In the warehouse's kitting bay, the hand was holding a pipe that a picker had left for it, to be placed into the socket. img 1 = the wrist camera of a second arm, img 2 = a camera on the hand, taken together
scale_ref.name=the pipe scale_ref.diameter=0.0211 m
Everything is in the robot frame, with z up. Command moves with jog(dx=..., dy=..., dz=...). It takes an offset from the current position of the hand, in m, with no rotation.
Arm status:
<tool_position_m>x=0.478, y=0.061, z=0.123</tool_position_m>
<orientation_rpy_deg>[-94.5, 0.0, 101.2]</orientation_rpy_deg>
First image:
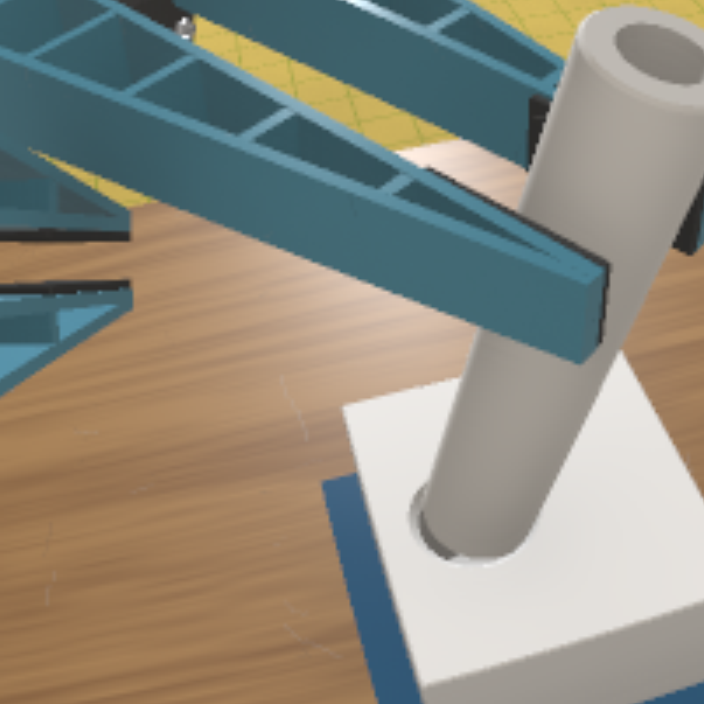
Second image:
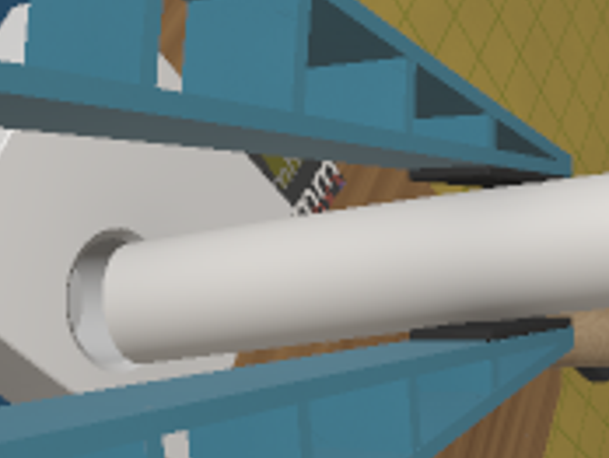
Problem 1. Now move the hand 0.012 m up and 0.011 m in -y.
jog(dx=0.000, dy=-0.011, dz=0.012)
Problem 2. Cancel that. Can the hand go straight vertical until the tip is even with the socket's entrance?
jog(dx=0.000, dy=0.000, dz=-0.003)
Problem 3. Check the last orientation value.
[-94.5, 0.0, 101.2]
